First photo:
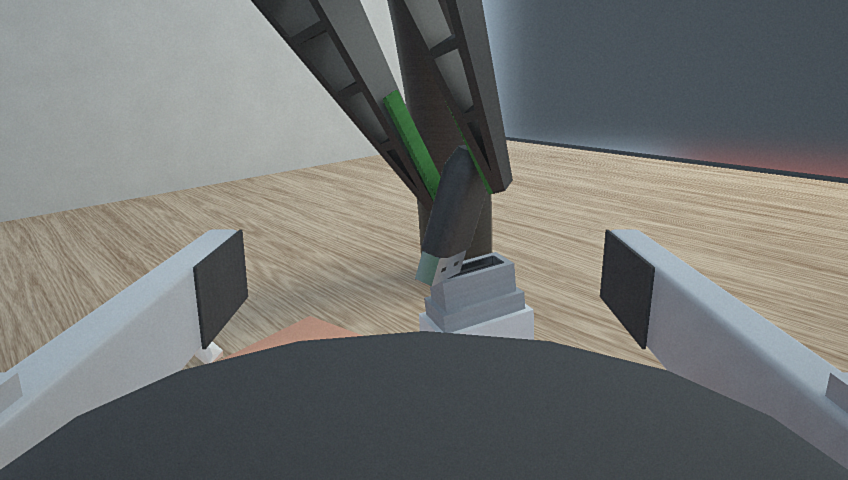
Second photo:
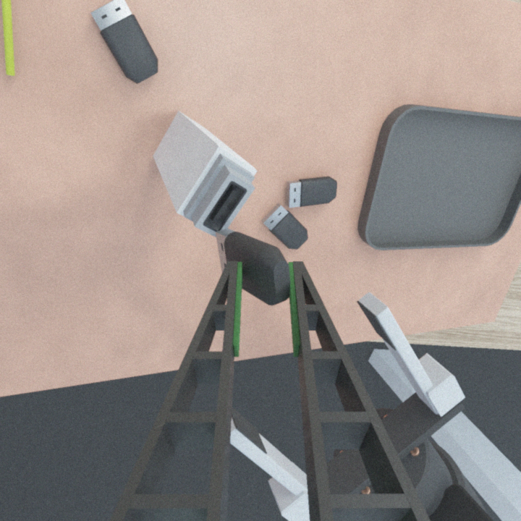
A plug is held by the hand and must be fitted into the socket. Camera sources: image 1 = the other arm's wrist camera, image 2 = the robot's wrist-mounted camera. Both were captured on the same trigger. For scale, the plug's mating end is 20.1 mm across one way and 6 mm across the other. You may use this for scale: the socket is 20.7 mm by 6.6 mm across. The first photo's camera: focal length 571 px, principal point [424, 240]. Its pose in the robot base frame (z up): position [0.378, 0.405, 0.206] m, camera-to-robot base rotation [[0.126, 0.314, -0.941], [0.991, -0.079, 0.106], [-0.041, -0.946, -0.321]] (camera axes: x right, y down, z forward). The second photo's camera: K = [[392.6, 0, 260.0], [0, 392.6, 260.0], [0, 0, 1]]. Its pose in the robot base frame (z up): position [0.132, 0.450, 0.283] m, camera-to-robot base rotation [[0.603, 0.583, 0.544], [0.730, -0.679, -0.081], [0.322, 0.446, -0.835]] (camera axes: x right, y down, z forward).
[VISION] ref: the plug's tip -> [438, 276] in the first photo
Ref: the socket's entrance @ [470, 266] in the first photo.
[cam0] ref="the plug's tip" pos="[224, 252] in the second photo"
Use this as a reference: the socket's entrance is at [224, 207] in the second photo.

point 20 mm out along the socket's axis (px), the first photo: [465, 211]
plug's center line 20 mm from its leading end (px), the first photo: [454, 217]
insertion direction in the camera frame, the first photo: [0.12, 0.93, 0.35]
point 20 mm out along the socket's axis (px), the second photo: [235, 229]
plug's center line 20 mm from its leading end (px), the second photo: [249, 264]
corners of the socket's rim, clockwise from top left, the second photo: [232, 182], [245, 190], [217, 230], [204, 223]
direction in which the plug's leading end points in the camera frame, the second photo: [-0.54, -0.25, 0.80]
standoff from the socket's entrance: 0.005 m
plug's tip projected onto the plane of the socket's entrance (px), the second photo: [222, 247]
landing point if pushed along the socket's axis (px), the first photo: [439, 289]
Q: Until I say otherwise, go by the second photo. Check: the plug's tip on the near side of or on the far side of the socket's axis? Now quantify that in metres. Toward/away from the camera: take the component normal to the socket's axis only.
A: far side, 0.017 m
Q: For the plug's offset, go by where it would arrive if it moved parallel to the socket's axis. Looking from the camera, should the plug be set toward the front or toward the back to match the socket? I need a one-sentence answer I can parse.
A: It should be set toward the front.
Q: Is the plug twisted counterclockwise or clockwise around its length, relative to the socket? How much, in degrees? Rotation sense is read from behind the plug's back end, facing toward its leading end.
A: counterclockwise, 38 deg
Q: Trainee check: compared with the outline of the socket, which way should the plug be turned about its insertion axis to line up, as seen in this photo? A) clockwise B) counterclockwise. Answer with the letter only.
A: A
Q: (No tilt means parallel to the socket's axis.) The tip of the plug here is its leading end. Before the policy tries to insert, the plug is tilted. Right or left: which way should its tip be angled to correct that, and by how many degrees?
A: Right, 20 degrees
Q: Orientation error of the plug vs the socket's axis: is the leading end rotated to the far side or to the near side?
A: far side
